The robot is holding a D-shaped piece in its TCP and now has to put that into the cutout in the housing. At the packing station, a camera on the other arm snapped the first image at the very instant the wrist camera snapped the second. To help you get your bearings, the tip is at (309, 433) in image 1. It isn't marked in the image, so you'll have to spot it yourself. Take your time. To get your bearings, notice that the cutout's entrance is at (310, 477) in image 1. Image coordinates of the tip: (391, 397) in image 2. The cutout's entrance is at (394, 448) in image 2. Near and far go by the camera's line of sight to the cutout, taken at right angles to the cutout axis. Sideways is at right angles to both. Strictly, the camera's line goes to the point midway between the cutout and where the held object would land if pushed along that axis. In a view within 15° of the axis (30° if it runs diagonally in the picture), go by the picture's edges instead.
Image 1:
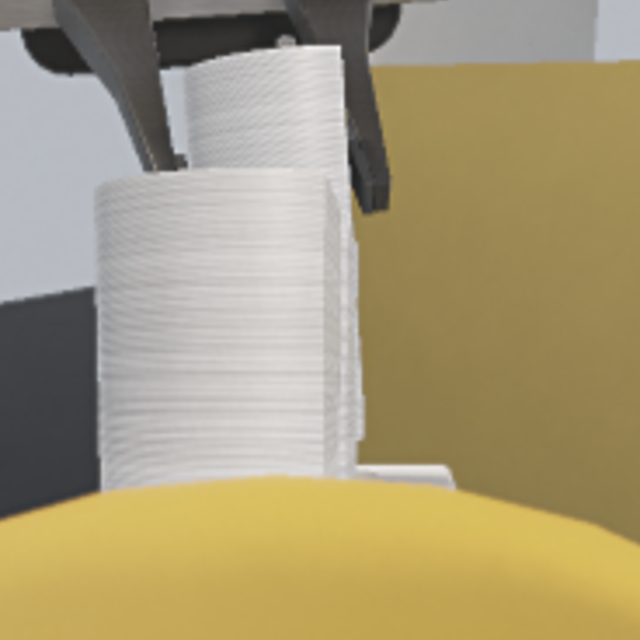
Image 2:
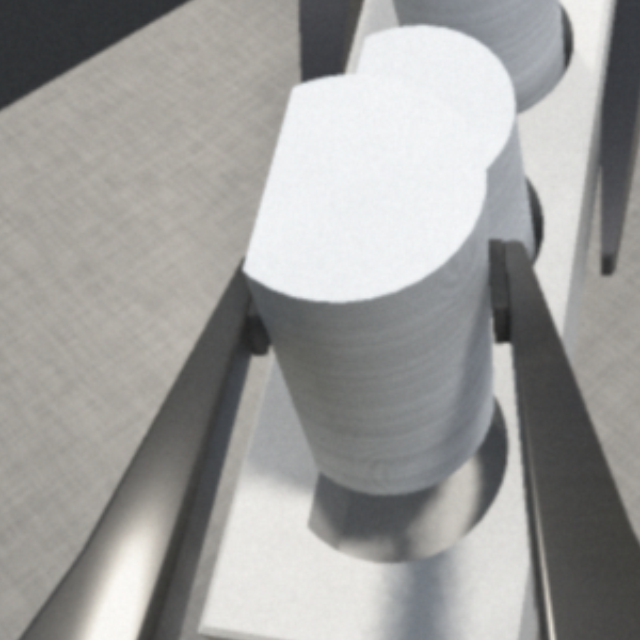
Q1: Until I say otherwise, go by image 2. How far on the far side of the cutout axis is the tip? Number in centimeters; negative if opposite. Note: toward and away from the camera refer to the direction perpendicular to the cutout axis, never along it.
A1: +0.49

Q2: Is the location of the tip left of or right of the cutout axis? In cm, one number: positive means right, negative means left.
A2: +0.32

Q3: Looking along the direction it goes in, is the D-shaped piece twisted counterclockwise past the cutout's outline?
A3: Yes.

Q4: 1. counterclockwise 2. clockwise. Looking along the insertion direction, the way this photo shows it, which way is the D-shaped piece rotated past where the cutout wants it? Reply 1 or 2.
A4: 1

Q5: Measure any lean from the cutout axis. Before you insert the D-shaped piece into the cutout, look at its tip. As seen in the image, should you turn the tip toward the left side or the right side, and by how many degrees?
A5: The right side, 6 degrees

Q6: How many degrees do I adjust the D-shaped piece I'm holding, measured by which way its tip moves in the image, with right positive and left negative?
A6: 6°

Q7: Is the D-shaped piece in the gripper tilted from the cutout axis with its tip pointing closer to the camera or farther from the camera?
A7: Closer

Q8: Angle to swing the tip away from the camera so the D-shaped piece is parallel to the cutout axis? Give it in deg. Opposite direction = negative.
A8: +2

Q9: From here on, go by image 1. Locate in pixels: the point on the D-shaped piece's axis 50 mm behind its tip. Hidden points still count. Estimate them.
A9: (287, 123)

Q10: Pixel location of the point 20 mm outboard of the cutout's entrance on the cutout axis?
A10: (310, 361)

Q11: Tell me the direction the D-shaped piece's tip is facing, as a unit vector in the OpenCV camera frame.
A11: [0.08, 0.97, 0.23]

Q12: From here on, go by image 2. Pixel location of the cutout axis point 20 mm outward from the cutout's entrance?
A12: (371, 404)

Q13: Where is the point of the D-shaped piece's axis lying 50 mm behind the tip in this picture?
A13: (354, 222)

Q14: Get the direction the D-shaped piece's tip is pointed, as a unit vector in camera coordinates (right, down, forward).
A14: [0.06, 0.53, 0.84]

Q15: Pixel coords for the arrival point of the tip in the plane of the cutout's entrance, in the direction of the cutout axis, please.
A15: (399, 414)

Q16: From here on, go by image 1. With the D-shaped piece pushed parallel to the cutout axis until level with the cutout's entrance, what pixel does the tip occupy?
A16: (309, 479)
